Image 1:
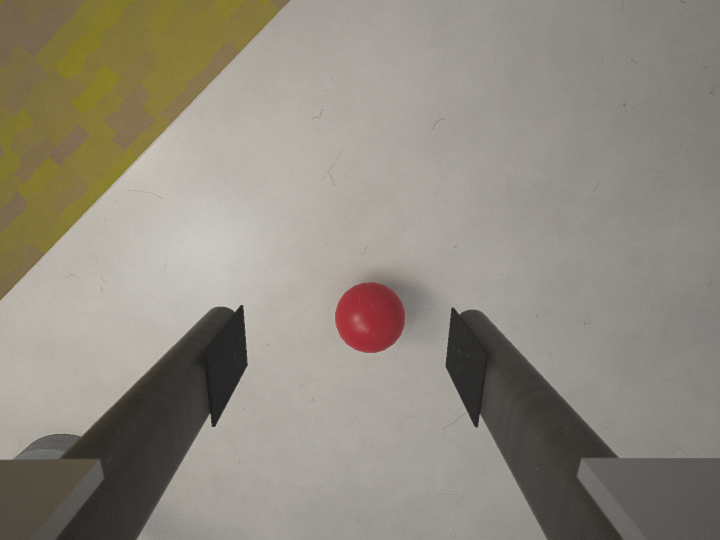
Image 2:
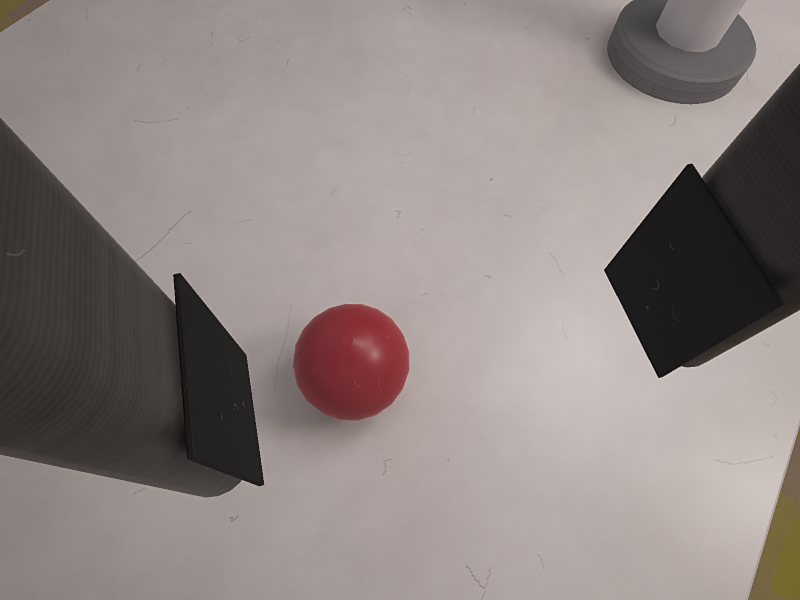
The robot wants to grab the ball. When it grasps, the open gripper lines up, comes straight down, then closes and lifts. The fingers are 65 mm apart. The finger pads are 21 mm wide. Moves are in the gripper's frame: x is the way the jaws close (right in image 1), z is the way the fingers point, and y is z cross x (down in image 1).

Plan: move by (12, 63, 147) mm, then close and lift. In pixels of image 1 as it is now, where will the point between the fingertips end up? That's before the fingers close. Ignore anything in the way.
(363, 323)

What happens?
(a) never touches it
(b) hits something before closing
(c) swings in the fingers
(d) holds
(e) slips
d
